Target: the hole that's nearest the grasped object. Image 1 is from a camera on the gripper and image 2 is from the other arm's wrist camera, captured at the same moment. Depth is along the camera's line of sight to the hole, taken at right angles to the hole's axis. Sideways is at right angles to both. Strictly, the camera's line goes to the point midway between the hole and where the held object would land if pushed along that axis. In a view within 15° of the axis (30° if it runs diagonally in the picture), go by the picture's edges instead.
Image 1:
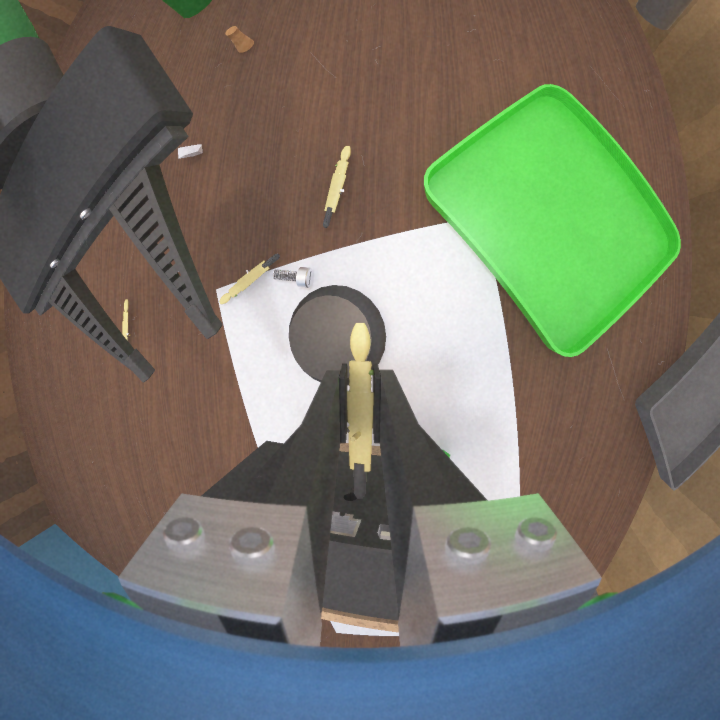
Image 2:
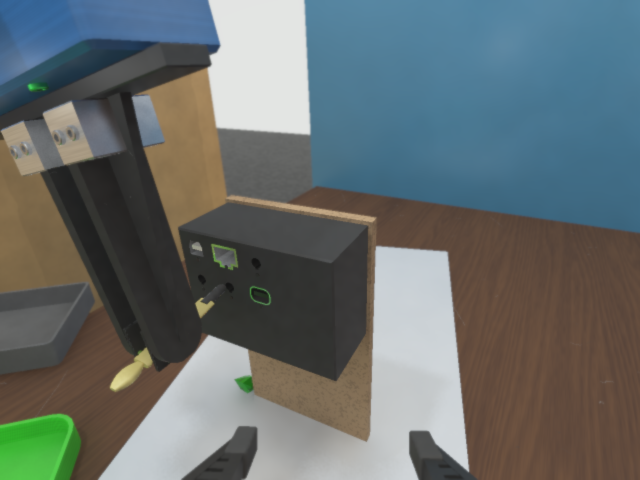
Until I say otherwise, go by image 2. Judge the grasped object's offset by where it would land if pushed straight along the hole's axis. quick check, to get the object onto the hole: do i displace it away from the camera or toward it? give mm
toward the camera, 3 mm

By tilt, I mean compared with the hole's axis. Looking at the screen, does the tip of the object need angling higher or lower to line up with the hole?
Lower

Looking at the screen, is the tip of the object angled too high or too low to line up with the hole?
Too high

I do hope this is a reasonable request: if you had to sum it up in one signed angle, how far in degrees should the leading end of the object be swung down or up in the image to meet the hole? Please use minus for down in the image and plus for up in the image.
-5°

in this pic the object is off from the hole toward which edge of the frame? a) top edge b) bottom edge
a

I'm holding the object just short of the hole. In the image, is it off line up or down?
up
